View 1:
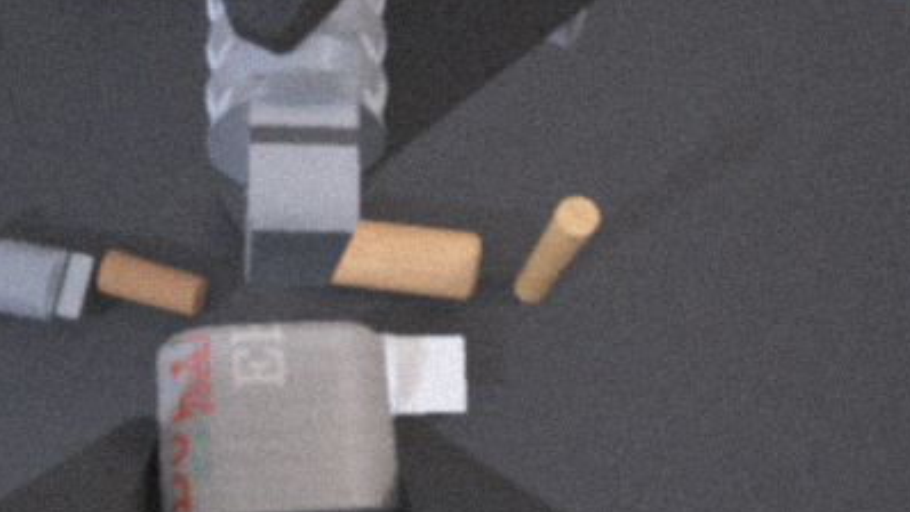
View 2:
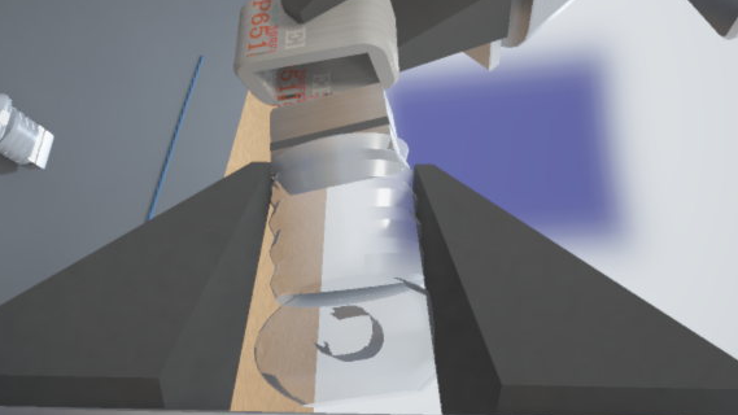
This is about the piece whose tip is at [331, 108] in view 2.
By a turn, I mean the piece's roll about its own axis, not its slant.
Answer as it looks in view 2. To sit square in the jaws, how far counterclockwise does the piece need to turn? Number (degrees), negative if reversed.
-15
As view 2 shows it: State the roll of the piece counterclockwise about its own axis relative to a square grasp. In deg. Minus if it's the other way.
+15
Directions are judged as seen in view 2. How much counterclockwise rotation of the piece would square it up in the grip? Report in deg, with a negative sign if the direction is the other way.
-15
